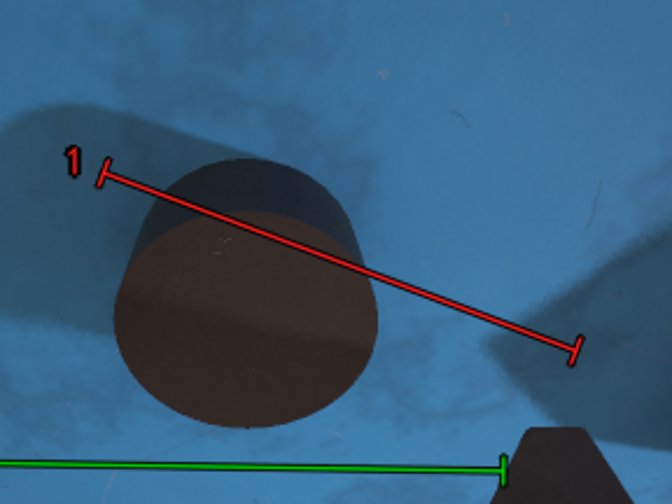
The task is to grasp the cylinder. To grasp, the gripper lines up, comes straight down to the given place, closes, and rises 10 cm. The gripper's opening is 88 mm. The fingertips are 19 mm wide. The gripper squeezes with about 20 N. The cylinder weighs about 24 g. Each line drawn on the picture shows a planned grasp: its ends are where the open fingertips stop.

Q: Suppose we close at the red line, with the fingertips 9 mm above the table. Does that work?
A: Yes
